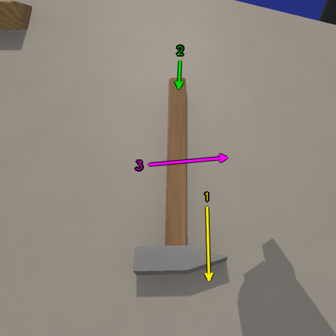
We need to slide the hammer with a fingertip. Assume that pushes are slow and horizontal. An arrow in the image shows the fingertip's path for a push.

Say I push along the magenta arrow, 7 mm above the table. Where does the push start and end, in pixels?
From (149, 164) to (226, 157)

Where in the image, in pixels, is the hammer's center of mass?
(173, 244)

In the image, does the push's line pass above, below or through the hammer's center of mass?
Above it

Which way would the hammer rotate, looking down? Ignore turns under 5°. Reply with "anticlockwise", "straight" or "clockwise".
clockwise
